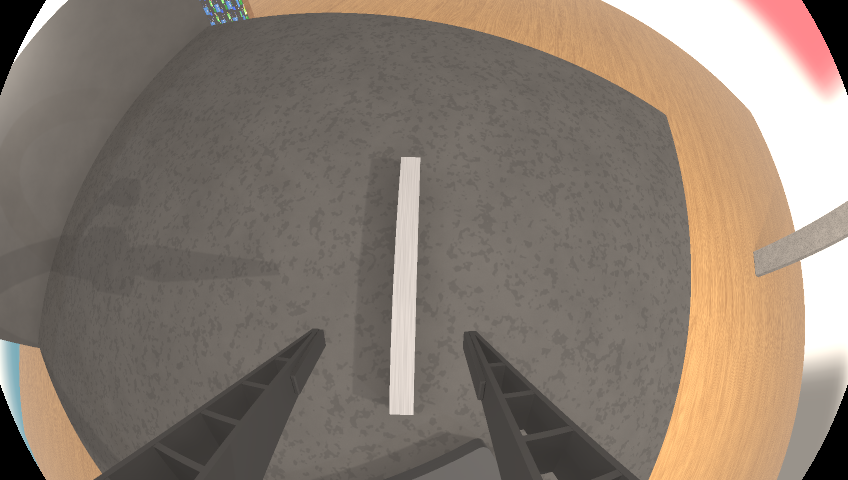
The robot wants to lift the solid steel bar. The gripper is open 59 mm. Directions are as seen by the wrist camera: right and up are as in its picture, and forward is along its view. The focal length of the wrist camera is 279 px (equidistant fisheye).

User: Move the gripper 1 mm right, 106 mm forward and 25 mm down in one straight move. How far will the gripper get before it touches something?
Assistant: About 91 mm
